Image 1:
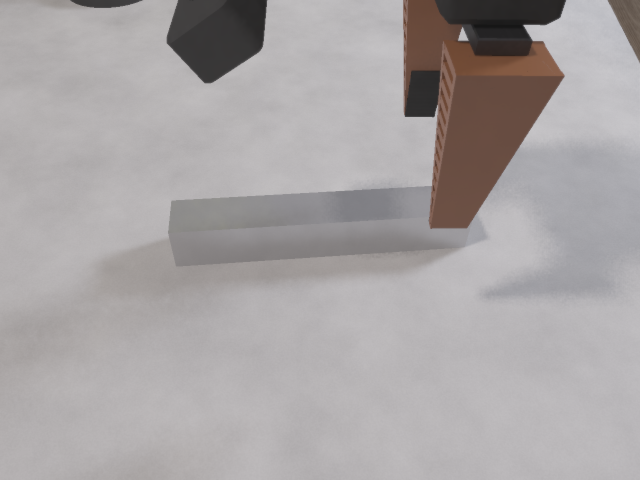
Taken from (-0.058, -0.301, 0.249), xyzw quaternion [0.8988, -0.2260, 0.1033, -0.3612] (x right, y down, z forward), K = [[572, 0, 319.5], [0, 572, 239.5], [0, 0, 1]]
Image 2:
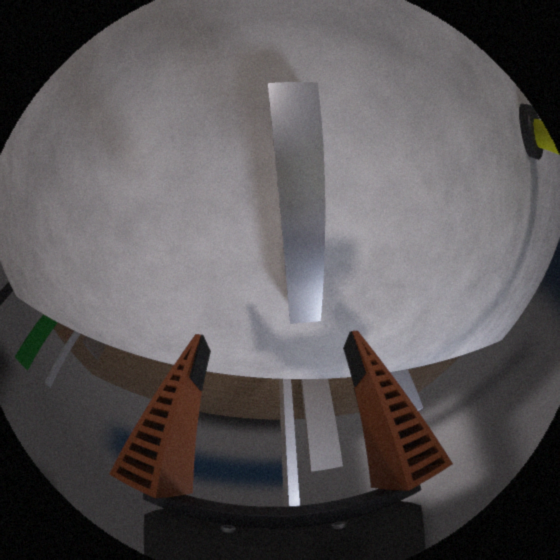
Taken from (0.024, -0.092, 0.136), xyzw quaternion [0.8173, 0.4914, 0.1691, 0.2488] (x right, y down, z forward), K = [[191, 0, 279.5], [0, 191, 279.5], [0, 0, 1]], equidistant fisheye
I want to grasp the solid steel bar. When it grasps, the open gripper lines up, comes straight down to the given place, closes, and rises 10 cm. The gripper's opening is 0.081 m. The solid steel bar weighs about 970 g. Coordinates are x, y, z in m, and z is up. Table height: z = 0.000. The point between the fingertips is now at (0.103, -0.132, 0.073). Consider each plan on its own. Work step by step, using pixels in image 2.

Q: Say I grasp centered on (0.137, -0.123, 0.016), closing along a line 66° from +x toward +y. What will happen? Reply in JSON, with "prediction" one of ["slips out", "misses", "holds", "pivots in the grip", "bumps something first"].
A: Open fingertips: (257, 310) and (347, 304)
Their height above the table: 0.016 m
Way in: clear.
The fingers overlap it by 0.011 m from their tips.
Width at the pads: 0.026 m
Once gripped, the pads press on it head-on.
Weight: about 970 g
Center of mass: (300, 217), 0.081 m horizontally from the middle of where it's gripped
That's more twist than the pads can resist.
Answer: {"prediction": "pivots in the grip"}

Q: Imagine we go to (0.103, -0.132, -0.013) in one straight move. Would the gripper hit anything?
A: Path of the gripper's tip: (276, 344) to (275, 265)
Height above the table: 0.073 m to -0.013 m
After 0.073 m, a finger hits the table at (321, 279).
Answer: Yes

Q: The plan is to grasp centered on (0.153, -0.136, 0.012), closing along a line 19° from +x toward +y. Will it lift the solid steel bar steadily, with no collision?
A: Open fingertips: (264, 298) and (322, 336)
Their height above the table: 0.012 m
Way in: clear.
The fingers overlap it by 0.016 m from their tips.
They only catch its edge, so the first finger pushes it aside.
Answer: No

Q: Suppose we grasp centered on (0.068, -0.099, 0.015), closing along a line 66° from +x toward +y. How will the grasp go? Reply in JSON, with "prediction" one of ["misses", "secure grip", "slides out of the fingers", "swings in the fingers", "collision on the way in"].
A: Open fingertips: (235, 231) and (352, 224)
Their height above the table: 0.015 m
Way in: clear.
The fingers overlap it by 0.013 m from their tips.
Width at the pads: 0.026 m
Once gripped, the pads press on it head-on.
Weight: about 970 g
Center of mass: (300, 217), 0.006 m horizontally from the middle of where it's gripped
The pads can hold that.
Answer: {"prediction": "secure grip"}

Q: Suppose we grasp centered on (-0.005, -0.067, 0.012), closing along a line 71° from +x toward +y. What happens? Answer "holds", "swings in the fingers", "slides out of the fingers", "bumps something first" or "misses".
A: Open fingertips: (220, 120) and (351, 106)
Their height above the table: 0.012 m
Way in: clear.
The fingers overlap it by 0.015 m from their tips.
Width at the pads: 0.027 m
Once gripped, the pads press on it head-on.
Weight: about 970 g
Center of mass: (300, 217), 0.074 m horizontally from the middle of where it's gripped
That's more twist than the pads can resist.
Answer: swings in the fingers

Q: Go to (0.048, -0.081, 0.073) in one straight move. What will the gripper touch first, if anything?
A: Path of the gripper's tip: (276, 344) to (334, 211)
Height above the table: 0.073 m to 0.073 m
Nothing is in the way.
Answer: Nothing

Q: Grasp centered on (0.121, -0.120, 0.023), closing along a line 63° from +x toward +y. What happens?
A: Open fingertips: (249, 300) and (348, 297)
Their height above the table: 0.023 m
Way in: clear.
The fingers overlap it by 0.005 m from their tips.
Width at the pads: 0.027 m
Once gripped, the pads press on it head-on.
Weight: about 970 g
Center of mass: (300, 217), 0.063 m horizontally from the middle of where it's gripped
That's more twist than the pads can resist.
Answer: It swings in the fingers, since they grip too far from its center of mass.

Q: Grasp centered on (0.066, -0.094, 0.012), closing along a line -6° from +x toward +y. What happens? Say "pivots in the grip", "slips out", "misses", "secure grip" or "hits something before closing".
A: Open fingertips: (276, 164) and (316, 267)
Their height above the table: 0.012 m
Way in: a finger hits the solid steel bar at (276, 164).
Answer: hits something before closing
